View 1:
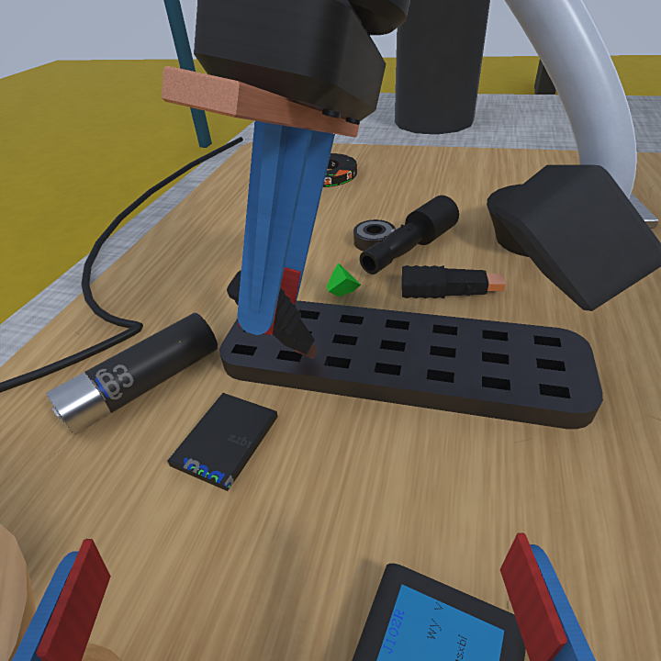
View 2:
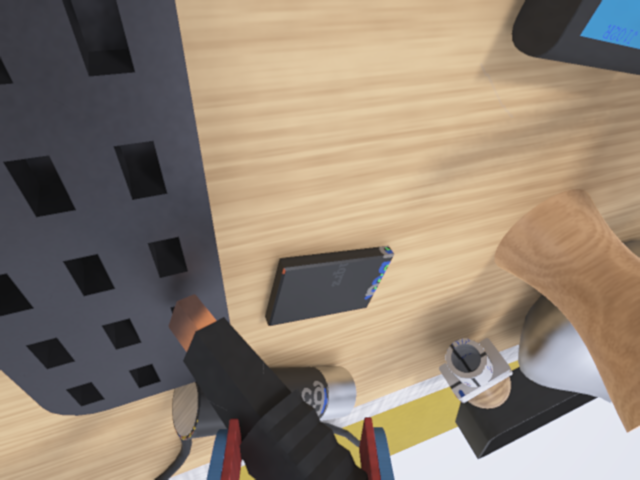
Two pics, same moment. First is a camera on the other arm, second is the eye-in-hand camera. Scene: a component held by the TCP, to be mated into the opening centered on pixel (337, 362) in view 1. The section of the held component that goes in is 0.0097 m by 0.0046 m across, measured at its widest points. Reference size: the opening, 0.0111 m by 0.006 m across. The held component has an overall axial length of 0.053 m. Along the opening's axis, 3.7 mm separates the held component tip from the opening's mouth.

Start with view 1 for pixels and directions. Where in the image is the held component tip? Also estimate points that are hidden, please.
(307, 351)
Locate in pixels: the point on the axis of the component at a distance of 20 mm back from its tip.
(288, 330)
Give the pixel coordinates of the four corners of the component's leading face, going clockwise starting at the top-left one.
(301, 344), (318, 350), (313, 359), (296, 352)
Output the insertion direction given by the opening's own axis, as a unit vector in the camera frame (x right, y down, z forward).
[0.06, 0.75, 0.66]
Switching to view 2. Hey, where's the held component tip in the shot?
(181, 310)
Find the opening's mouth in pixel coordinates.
(168, 258)
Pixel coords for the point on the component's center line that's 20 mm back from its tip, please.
(233, 379)
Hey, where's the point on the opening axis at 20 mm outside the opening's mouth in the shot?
(183, 338)
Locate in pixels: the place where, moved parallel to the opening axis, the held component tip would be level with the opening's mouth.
(178, 297)
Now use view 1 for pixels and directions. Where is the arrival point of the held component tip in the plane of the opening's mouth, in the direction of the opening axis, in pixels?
(308, 357)
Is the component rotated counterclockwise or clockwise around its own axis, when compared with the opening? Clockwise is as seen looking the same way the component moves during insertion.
clockwise
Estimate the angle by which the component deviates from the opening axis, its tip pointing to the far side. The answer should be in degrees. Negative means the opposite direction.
18
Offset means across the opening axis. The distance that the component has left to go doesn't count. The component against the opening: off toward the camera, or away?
away
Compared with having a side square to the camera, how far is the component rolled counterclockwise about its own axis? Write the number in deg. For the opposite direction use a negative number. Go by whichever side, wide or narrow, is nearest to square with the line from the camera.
22
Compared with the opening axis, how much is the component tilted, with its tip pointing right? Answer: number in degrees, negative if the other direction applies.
18
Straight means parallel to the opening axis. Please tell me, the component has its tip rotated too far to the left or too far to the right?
Too far to the right.
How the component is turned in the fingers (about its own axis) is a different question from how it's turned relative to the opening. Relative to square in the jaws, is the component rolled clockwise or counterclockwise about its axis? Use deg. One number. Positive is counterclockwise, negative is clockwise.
-31
